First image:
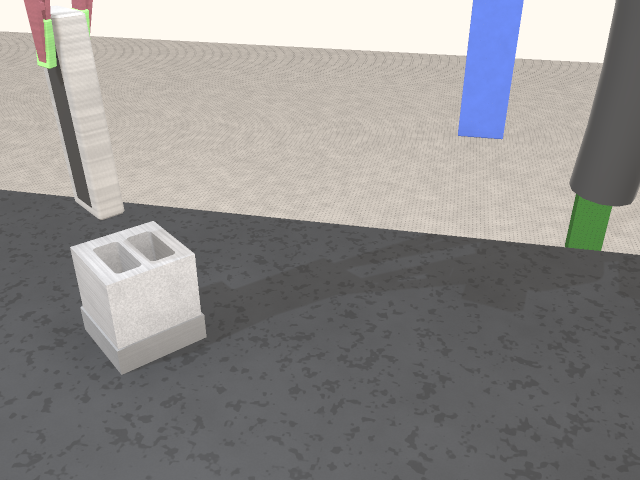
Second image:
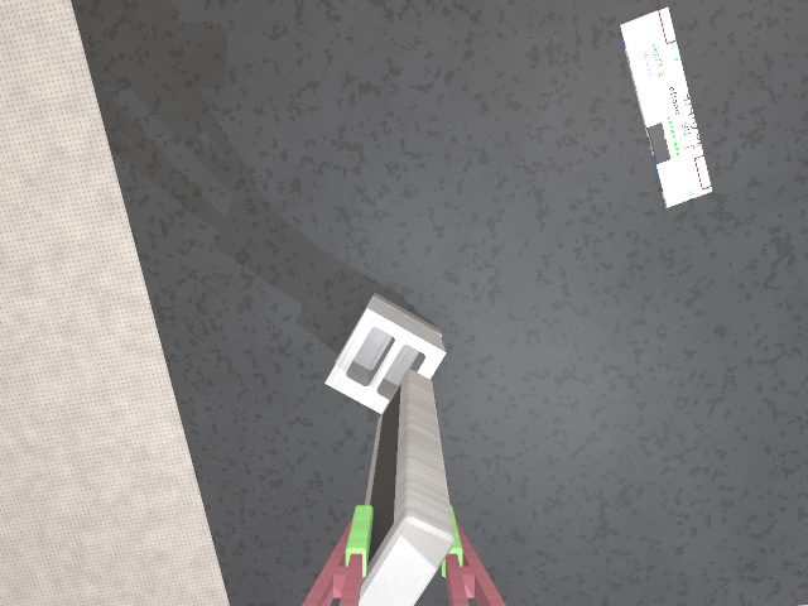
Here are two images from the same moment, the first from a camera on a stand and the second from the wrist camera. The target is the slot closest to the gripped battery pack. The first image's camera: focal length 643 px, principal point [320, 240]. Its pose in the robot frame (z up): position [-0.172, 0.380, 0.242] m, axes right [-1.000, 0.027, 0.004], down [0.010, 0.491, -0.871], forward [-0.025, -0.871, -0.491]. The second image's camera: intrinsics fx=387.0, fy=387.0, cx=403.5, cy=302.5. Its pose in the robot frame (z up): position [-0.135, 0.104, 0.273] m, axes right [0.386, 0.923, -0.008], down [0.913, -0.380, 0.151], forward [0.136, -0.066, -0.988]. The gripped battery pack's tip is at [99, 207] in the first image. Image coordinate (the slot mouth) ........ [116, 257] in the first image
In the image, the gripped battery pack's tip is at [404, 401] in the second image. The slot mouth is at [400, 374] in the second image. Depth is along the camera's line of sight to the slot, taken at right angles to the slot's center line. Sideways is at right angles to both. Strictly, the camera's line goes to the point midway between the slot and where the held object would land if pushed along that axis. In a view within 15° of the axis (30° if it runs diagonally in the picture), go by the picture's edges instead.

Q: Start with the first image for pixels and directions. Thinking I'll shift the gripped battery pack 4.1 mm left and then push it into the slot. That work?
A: Not yet. That move goes the wrong way. Move the gripped battery pack 4.1 mm right. Then push it straight in.

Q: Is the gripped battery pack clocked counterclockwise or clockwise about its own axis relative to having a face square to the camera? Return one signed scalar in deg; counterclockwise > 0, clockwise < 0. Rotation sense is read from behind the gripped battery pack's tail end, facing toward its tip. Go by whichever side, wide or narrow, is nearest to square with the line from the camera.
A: 19

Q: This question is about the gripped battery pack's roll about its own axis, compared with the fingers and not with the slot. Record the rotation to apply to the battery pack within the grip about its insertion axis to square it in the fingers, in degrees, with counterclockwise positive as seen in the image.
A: +28°
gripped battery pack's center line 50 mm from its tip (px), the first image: [79, 115]
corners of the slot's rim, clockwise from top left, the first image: [91, 249], [117, 240], [143, 265], [116, 274]
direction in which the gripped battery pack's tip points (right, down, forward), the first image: [0.04, 0.88, 0.47]
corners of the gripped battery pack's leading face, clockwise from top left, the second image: [409, 369], [430, 380], [400, 431], [379, 421]
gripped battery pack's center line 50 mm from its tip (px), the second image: [403, 461]
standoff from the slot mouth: 31.2 mm
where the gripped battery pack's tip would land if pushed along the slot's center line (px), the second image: [405, 379]
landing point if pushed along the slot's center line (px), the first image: [109, 258]

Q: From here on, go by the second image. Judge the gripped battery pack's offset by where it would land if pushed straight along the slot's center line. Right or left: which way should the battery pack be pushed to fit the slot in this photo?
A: It should be pushed to the left.

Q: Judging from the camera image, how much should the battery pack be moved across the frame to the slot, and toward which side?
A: 2.5 mm toward the left
